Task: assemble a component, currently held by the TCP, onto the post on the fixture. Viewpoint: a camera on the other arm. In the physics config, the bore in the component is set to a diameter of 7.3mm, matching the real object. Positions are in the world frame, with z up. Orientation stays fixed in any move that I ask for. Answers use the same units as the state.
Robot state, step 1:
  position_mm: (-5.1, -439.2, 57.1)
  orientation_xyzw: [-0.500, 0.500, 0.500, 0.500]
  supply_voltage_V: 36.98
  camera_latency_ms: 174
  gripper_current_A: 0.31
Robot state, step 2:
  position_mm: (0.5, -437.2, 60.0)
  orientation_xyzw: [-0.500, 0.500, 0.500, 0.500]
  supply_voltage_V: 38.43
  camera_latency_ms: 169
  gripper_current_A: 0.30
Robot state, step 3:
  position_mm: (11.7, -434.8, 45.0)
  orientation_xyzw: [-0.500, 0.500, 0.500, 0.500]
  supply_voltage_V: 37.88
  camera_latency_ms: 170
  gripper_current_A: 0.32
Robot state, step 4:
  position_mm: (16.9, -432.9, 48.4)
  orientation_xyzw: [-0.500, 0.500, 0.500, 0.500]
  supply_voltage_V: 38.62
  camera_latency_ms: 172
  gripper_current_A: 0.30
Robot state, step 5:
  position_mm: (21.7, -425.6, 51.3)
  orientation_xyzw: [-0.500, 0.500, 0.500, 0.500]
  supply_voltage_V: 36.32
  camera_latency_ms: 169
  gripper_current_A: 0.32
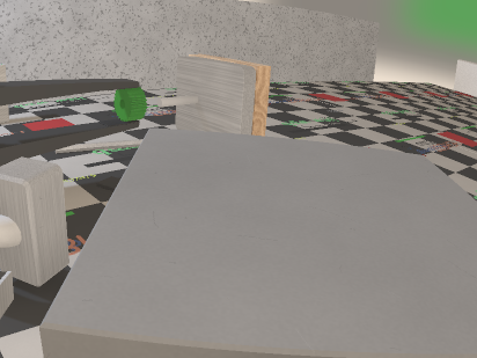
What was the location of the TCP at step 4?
(16.9, -432.9, 48.4)
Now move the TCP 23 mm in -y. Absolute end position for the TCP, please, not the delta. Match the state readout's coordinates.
(21.7, -448.6, 51.3)
